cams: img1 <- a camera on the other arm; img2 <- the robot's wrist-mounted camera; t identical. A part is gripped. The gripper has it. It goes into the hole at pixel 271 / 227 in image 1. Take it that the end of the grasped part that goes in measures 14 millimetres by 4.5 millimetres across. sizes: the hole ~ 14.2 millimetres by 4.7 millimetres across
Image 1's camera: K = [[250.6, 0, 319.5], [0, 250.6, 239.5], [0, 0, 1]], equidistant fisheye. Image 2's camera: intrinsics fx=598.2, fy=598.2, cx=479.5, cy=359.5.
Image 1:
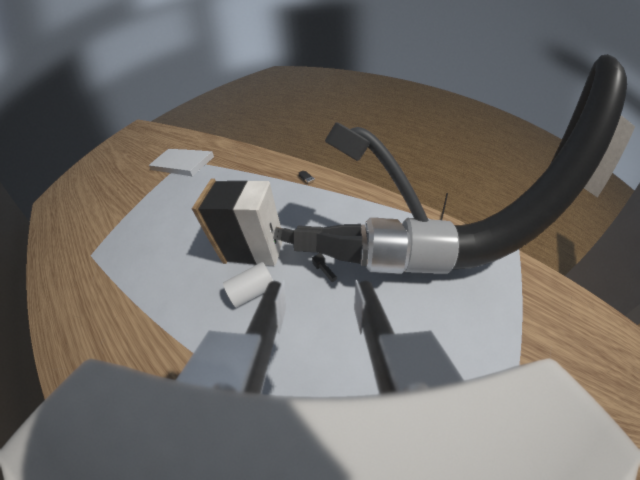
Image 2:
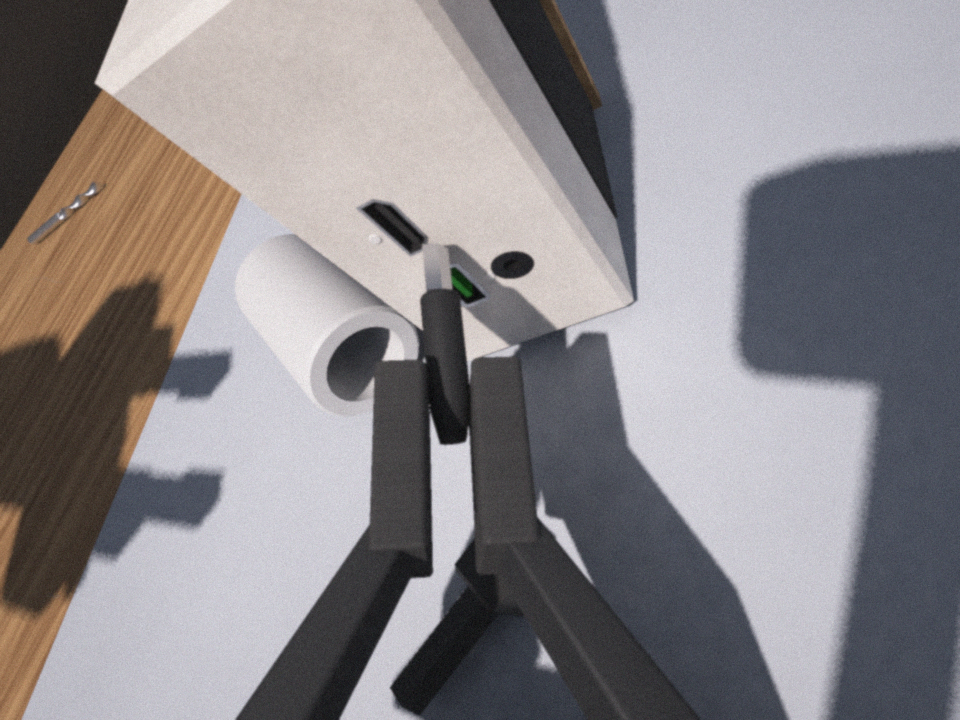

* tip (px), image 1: (274, 232)
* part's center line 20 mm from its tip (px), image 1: (291, 236)
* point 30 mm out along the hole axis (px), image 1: (297, 228)
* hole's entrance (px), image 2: (397, 227)
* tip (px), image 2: (435, 260)
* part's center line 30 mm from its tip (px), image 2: (451, 418)
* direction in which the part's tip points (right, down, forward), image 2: [-0.11, -0.95, 0.28]
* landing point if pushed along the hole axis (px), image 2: (435, 253)
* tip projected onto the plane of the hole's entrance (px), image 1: (273, 232)
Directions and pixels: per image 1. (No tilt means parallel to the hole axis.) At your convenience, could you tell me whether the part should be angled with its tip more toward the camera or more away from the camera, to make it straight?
Away
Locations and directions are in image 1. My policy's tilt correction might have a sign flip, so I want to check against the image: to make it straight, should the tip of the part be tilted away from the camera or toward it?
The tip should be tilted away from the camera.
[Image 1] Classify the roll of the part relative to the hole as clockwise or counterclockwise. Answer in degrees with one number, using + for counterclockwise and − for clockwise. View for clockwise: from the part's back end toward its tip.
-33
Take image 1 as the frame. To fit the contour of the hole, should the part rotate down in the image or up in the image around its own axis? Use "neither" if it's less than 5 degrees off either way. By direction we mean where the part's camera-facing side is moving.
down
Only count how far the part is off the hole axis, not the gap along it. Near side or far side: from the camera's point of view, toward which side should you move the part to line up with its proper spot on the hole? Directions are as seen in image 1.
Near side
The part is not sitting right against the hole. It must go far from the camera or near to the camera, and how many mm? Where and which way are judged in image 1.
Near to the camera, by 8.2 mm.
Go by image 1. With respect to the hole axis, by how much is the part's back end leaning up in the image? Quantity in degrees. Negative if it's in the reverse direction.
-12
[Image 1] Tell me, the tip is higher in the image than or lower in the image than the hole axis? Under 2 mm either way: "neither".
lower
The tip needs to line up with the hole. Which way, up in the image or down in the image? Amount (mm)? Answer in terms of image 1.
up, 5.1 mm
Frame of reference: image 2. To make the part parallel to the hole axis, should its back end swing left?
yes
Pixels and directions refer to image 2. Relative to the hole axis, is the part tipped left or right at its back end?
right
